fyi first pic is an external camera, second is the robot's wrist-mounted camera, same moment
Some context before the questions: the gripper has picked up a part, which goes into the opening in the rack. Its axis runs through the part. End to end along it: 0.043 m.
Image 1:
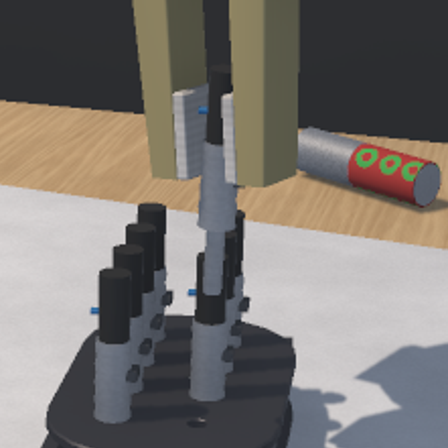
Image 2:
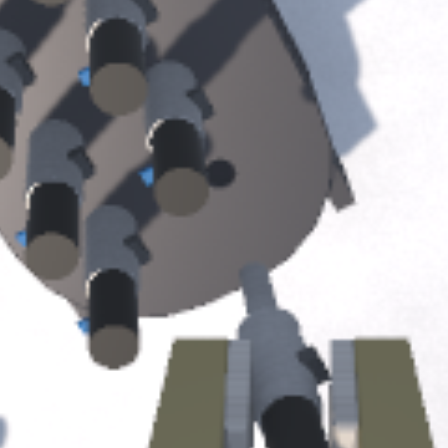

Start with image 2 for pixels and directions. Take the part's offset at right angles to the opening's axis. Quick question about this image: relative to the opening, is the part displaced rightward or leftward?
It's displaced rightward.

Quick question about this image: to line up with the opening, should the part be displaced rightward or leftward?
It should be displaced leftward.

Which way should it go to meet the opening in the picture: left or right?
Left

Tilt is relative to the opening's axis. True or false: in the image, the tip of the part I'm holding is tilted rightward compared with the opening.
False
